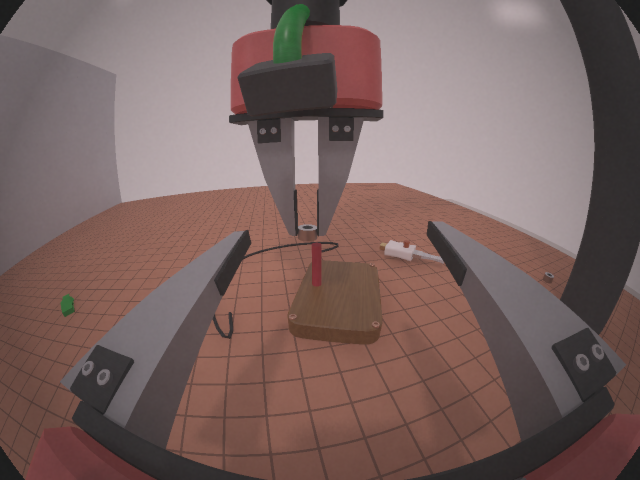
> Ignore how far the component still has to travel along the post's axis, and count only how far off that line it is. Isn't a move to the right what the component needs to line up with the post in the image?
Yes
